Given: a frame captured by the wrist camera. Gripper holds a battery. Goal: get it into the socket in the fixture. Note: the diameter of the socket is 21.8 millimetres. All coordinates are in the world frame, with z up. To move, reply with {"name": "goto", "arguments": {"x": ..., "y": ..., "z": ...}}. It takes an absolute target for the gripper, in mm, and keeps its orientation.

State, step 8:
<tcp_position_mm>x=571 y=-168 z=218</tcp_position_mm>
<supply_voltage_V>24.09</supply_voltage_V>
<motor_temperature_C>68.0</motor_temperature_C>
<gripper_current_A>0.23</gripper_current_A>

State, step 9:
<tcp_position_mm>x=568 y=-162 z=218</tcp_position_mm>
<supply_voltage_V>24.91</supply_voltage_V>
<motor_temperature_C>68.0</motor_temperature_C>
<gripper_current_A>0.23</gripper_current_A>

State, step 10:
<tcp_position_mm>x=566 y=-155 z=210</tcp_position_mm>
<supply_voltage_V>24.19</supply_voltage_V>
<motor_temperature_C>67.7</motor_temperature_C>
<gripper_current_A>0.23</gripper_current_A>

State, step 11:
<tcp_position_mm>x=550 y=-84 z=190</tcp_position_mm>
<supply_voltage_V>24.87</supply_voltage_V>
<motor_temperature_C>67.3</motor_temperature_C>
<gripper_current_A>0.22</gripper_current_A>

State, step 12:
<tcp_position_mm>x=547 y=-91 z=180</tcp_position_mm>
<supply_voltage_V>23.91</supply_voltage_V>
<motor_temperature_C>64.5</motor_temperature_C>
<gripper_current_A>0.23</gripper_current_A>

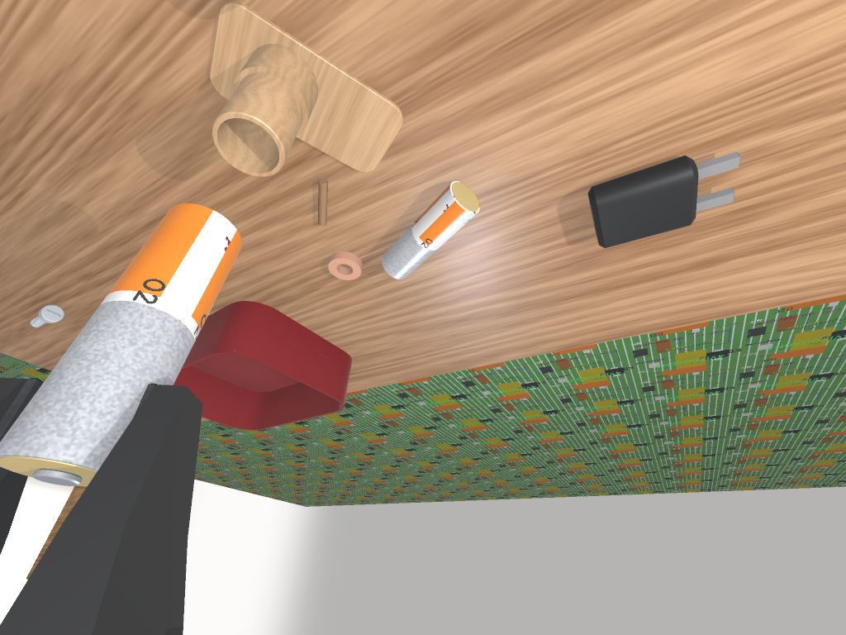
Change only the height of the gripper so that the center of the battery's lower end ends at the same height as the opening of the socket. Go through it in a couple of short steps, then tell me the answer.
Now at x=547 y=-91 z=180
Move by x=0 y=0 z=-45
x: 547 + 0 = 547
y: -91 + 0 = -91
z: 180 - 45 = 135
Final answer: {"name": "goto", "arguments": {"x": 547, "y": -91, "z": 135}}
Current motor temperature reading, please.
64.5 C
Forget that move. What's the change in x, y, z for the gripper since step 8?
x=-24 y=77 z=-38
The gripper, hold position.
{"name": "goto", "arguments": {"x": 547, "y": -91, "z": 180}}
